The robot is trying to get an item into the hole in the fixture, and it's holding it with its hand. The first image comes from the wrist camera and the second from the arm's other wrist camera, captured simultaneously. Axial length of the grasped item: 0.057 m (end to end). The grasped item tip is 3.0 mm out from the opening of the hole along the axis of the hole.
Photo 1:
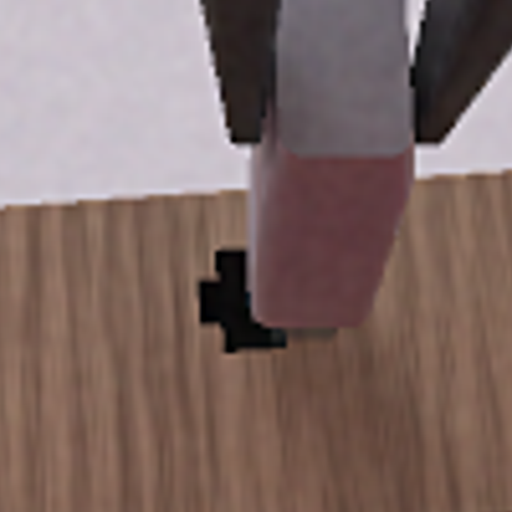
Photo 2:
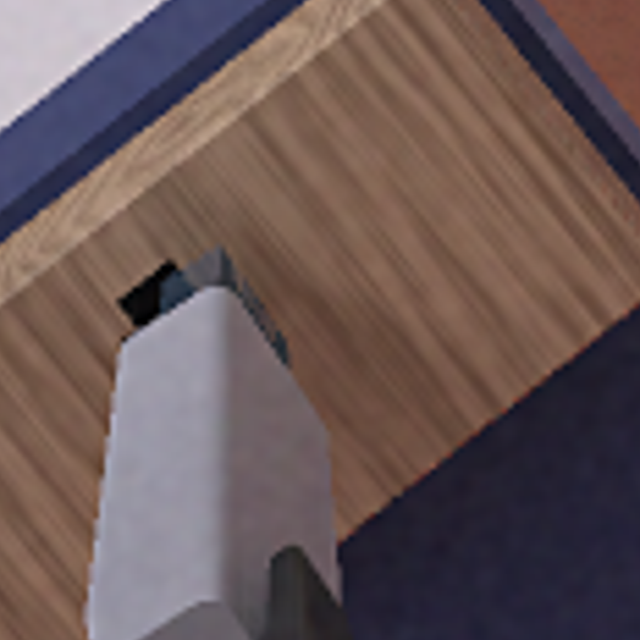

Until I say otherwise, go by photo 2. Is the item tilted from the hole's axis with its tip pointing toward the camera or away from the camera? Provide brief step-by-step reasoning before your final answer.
If it were straight, the item would be seen about 24° from end-on
It's seen about 26° from end-on
Its back end leans 26 - 24 = 2° away from the camera, so its tip points toward the camera
=> Toward
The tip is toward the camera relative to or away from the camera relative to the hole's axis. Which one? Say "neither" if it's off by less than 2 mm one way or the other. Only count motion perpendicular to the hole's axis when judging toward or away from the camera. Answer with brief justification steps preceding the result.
Photo 2: tip at (225, 311), hole at (181, 328)
Photo 1: tip at (300, 288), hole at (250, 298)
Let g be the gap along the axis, d the offset away from photo 2's camera, and s the offset to the right in photo 2
s ≈ 4.1 mm
In photo 2 it looks -1.8 mm out along the axis: 0.42 g + 0.91 d - 0.02 s = -1.8
In photo 1 it looks 1.7 mm out along the axis: 0.33 g - 0.82 d - 0.46 s = 1.7
Solving: g = 2.9 mm, d = -3.2 mm
=> Toward
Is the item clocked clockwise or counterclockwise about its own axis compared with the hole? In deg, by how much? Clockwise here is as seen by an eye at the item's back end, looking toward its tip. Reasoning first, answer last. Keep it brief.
Across its tip, its midline runs from (187, 336) to (263, 286)
Matched to the hole, that would run from (189, 339) to (261, 283)
So it's rolled about 5° clockwise
=> Clockwise, 5 deg
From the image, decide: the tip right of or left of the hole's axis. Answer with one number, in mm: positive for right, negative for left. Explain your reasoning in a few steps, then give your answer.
Tip at (225, 311), hole at (181, 328)
Gap along the axis ≈ 3.0 mm
Pushed straight in, it lands at (225, 297)
Its miss has a component of 42.7 px right
Scale that way ≈ 10.31 px/mm
Offset = 42.7 / 10.31 = 4.1 mm
=> 4.1
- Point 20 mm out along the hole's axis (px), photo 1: (258, 231)
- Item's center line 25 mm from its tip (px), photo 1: (315, 207)
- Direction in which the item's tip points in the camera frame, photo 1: [-0.02, 0.36, 0.93]
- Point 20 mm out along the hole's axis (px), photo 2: (171, 434)
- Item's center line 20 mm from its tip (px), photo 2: (222, 425)
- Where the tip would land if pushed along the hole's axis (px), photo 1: (298, 298)
